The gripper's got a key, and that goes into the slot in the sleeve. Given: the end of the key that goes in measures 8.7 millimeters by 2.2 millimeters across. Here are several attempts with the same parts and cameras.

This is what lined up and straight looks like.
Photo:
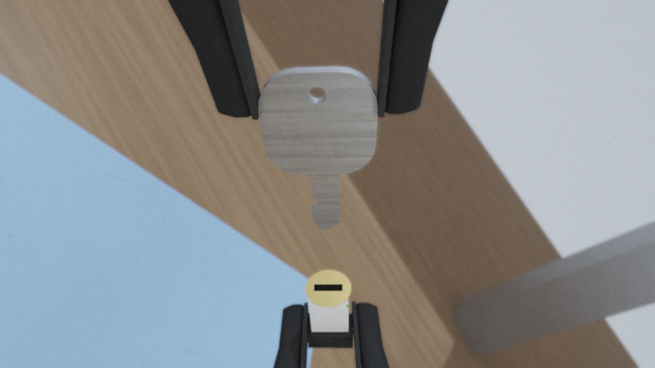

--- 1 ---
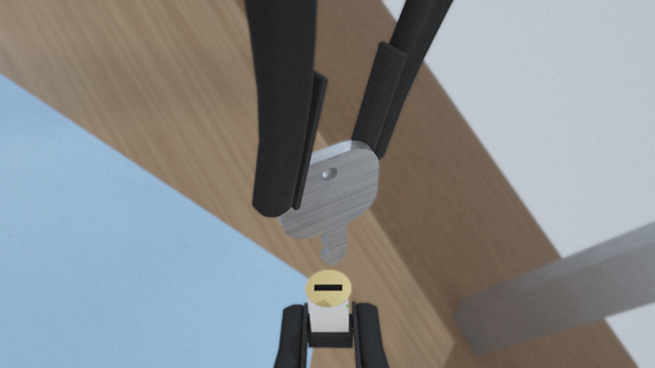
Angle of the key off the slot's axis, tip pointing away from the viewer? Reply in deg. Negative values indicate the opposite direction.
10
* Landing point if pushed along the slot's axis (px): [333, 285]
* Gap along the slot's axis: 11.2 mm

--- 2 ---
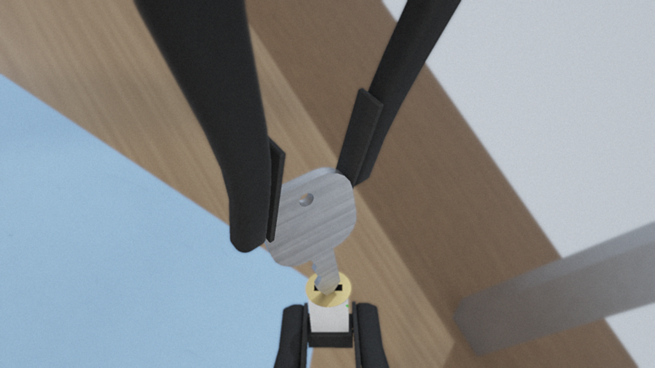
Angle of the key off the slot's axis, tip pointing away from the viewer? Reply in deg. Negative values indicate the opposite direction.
1
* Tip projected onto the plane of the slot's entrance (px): [328, 291]
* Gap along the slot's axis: 0.3 mm

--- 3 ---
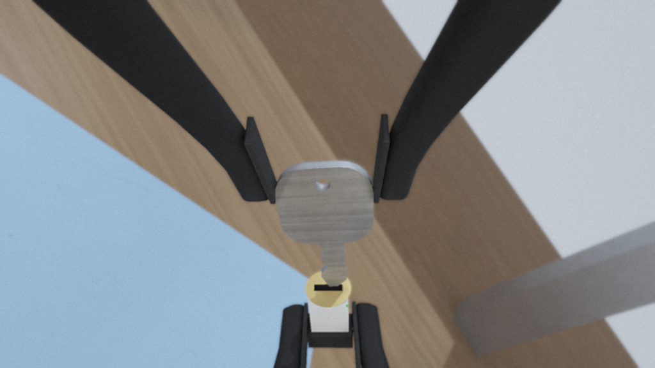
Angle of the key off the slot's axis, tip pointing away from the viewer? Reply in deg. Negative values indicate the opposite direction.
-3
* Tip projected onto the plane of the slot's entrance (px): [333, 284]
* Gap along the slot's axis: 0.3 mm

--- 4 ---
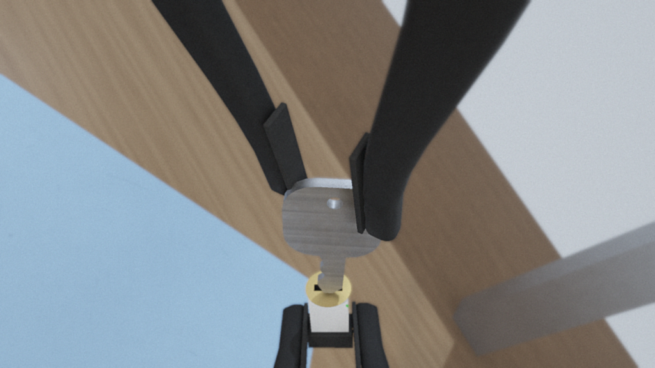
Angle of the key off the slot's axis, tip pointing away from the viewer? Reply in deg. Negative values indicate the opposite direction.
5
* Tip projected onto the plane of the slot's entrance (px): [328, 291]
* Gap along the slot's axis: 0.9 mm

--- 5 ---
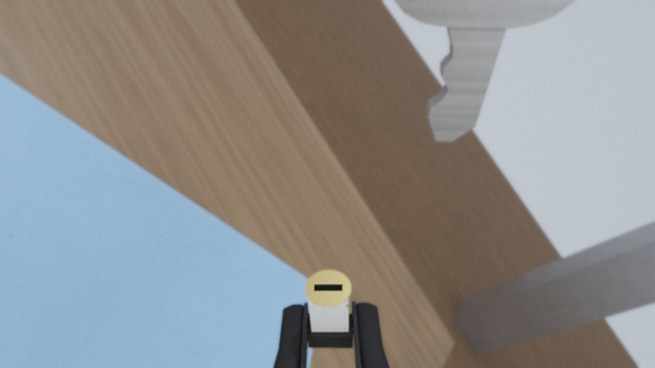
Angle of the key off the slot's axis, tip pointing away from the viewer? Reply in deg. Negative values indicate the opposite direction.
5
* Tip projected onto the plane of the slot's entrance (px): [407, 357]
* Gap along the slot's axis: 69.2 mm

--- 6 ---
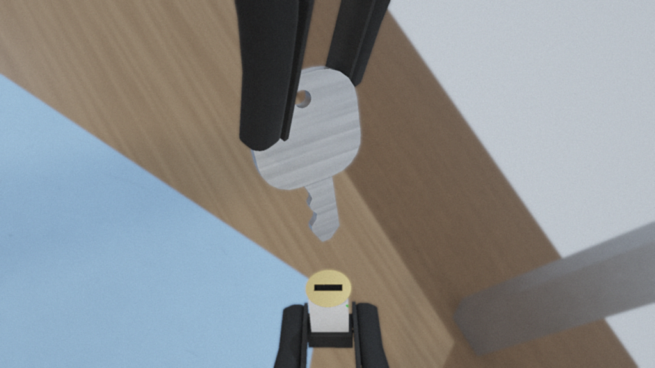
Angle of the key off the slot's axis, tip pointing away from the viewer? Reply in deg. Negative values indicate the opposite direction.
-6
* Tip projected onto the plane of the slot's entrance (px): [328, 298]
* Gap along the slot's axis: 26.7 mm

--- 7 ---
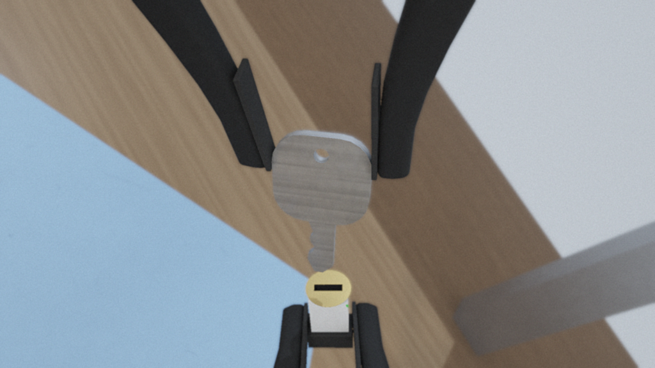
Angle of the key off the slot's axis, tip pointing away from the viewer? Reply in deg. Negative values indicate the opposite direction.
-6
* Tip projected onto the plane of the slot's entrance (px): [320, 287]
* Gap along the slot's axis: 8.6 mm
